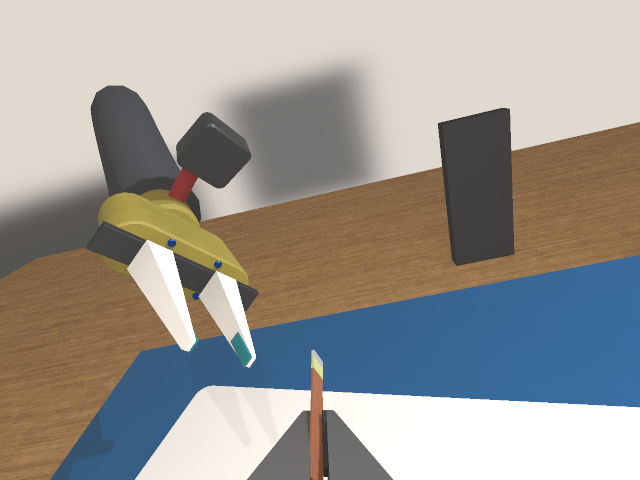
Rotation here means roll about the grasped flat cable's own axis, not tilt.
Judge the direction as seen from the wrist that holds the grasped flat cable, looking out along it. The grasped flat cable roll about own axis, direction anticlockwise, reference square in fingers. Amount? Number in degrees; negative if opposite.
+30

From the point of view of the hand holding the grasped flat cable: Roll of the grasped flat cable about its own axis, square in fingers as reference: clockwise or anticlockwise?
anticlockwise

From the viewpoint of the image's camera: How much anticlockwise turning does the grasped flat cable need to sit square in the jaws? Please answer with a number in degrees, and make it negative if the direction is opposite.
-30

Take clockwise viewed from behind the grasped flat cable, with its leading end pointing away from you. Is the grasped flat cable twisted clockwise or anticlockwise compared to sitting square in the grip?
anticlockwise
